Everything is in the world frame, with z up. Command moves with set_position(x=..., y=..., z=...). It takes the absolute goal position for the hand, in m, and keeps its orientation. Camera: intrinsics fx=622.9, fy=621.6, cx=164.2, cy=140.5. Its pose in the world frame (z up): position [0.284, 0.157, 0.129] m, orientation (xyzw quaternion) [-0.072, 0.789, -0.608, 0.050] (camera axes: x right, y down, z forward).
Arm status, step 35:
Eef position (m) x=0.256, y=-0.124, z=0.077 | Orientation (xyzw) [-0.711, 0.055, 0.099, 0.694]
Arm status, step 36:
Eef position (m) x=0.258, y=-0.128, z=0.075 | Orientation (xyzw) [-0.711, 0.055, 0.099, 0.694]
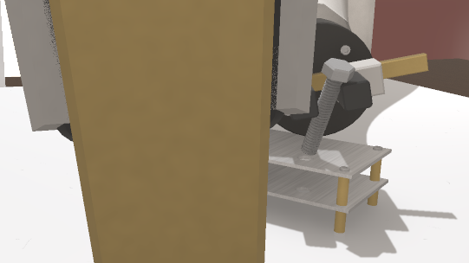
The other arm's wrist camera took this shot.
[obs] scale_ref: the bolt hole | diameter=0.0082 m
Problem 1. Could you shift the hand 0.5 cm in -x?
set_position(x=0.253, y=-0.128, z=0.075)

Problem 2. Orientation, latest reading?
[-0.711, 0.055, 0.099, 0.694]
